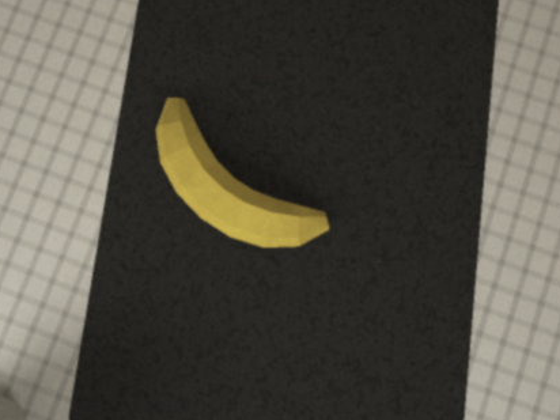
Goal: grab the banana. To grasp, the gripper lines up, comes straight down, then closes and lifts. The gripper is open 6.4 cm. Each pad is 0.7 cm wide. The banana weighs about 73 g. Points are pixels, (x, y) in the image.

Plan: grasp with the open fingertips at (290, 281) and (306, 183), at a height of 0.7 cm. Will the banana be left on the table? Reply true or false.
false
